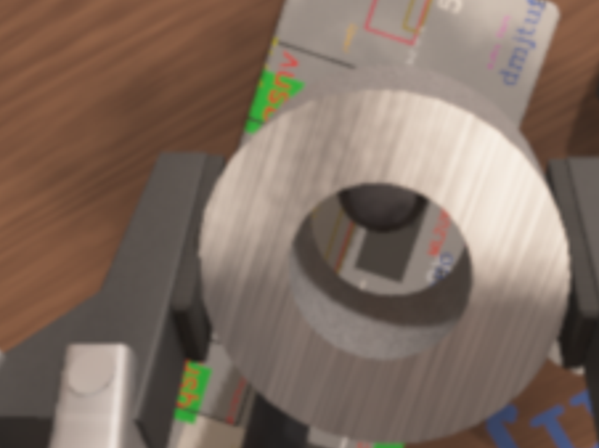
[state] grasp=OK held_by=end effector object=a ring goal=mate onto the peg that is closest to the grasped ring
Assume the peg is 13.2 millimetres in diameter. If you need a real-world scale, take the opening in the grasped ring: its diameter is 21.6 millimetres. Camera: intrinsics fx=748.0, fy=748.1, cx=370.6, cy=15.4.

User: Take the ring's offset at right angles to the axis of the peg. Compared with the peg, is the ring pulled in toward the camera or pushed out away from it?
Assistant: Pushed out

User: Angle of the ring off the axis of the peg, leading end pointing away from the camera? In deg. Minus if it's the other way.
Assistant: -0.2

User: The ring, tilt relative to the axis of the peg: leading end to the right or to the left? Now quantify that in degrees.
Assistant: right, 4.1°

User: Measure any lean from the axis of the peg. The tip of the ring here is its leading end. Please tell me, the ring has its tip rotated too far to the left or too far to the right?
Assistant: Too far to the right.

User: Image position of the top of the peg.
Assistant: (382,193)

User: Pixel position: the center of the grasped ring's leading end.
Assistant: (389,220)

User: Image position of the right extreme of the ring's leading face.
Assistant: (549,226)

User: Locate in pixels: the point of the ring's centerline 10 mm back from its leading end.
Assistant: (383,251)

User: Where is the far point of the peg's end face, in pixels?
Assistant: (382,225)

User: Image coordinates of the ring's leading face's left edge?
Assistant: (234,213)

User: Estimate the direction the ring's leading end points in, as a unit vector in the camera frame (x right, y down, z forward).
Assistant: [0.09, -0.12, 0.99]

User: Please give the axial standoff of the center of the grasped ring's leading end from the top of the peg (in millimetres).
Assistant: 2.9 mm

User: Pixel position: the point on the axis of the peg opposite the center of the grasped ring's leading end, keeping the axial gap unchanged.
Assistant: (382,201)

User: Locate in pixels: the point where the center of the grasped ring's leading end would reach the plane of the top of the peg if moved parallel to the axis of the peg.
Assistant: (389,211)
